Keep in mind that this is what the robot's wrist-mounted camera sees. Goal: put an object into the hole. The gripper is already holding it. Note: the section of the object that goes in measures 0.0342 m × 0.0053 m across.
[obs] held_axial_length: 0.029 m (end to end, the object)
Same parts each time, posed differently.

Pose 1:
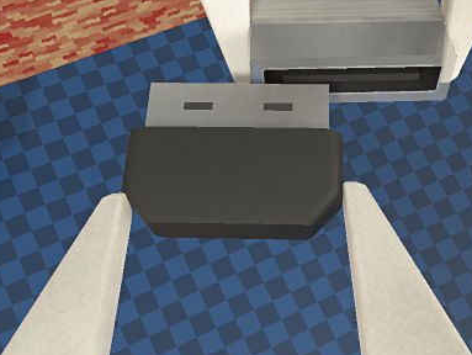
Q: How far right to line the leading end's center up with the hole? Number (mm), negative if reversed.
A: +22
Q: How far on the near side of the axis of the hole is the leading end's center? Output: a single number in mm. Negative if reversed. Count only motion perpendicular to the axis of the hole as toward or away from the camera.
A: +2
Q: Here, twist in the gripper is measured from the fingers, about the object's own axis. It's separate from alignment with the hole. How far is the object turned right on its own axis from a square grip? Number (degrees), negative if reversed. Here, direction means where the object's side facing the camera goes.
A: -1
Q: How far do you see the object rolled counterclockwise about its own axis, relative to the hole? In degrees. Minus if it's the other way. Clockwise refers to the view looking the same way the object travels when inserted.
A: +2
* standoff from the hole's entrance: 2 mm

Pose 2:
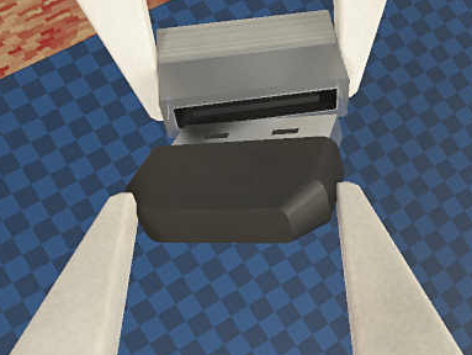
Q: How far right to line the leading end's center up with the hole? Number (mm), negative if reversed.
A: 0
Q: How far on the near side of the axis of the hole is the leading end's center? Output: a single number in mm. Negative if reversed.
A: 0
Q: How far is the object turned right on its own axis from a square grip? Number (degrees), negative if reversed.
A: -13
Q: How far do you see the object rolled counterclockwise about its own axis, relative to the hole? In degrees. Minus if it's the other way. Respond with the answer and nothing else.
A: +14
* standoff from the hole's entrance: 6 mm

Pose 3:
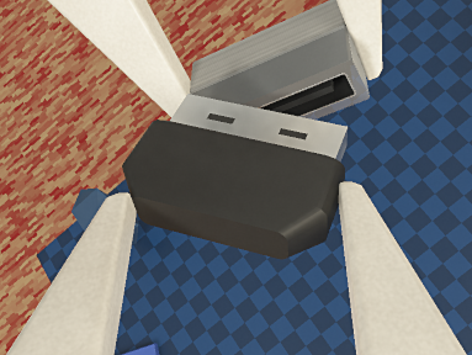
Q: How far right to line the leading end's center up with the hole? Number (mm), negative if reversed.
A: +2
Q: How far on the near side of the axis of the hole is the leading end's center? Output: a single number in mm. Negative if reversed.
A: +5
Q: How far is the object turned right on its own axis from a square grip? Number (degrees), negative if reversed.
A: 0
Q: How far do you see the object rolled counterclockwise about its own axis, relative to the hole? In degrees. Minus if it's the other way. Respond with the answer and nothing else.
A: -24
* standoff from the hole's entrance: 7 mm

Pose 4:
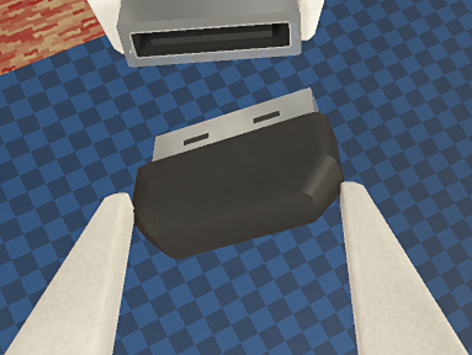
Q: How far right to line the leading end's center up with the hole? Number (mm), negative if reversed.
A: -5
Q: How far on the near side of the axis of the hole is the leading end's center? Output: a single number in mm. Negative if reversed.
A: -4
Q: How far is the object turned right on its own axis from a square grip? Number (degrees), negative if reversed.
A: -17
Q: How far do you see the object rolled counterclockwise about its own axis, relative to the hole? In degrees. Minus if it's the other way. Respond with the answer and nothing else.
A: +17
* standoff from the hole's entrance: 22 mm

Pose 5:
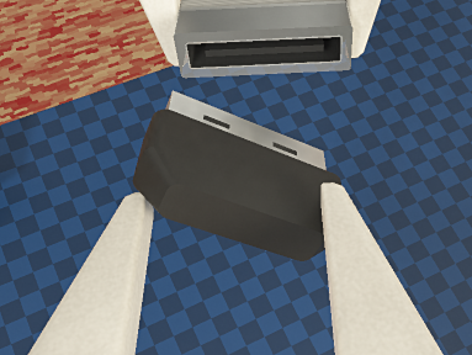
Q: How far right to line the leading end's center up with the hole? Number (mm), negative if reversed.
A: +4
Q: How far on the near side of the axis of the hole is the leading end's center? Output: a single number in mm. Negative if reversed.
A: -6
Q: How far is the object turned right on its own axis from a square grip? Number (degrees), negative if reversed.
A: +29
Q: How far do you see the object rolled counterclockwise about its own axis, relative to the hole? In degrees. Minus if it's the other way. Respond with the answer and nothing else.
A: -29
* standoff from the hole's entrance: 22 mm

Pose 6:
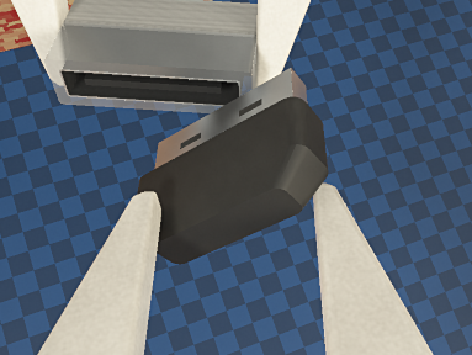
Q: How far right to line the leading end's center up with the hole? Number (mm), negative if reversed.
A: -16
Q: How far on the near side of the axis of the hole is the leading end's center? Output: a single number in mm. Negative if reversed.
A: 0
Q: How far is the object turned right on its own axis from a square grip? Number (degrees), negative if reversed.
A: -32
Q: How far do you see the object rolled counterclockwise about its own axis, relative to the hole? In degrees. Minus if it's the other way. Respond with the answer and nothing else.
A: +36
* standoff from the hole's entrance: 2 mm

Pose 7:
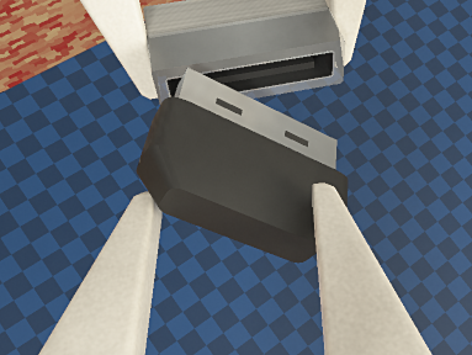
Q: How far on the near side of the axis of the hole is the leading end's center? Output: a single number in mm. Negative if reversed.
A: -3
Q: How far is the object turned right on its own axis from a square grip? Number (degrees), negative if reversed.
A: +32
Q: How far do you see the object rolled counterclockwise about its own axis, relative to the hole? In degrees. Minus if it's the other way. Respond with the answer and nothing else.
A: -32
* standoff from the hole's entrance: 8 mm

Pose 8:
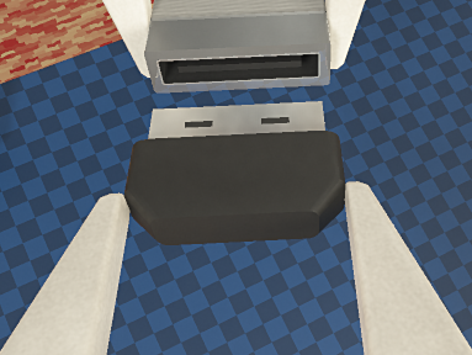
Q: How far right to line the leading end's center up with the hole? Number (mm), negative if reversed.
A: 0
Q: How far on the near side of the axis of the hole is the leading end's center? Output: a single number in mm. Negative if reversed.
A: 0
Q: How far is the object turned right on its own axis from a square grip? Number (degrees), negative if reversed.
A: 0
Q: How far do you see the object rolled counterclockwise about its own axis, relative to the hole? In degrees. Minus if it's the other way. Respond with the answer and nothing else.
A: 0
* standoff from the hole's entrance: 15 mm
